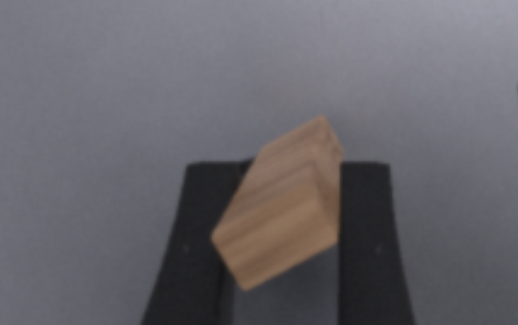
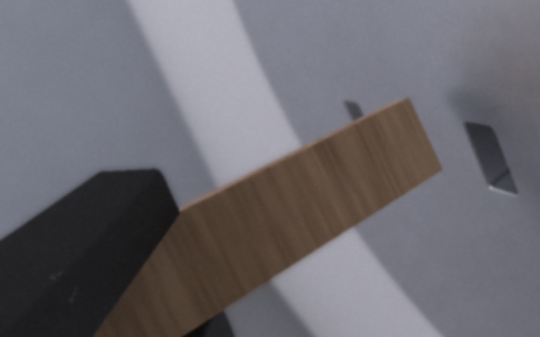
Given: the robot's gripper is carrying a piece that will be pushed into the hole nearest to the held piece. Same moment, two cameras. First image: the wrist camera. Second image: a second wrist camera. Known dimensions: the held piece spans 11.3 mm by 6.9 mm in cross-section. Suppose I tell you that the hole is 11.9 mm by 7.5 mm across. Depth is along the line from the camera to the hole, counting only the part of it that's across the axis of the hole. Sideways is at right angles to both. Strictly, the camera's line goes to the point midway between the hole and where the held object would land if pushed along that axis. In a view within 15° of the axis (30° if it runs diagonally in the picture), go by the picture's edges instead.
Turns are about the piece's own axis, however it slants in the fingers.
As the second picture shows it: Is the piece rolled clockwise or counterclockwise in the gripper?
counterclockwise

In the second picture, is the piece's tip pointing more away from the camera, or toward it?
away

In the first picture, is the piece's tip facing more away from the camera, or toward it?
away

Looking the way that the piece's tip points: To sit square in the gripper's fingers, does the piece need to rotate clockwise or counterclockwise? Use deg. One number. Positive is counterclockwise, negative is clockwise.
-29
